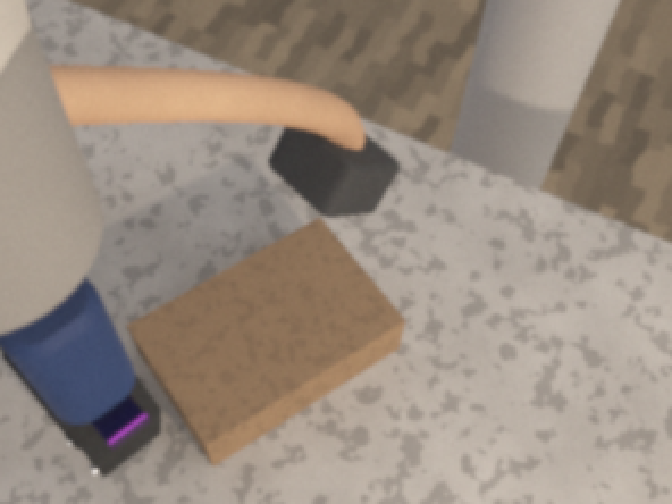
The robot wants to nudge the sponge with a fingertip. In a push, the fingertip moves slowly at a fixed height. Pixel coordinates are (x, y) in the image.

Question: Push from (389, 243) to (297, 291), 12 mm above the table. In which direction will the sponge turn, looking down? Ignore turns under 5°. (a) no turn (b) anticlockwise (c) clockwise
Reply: b
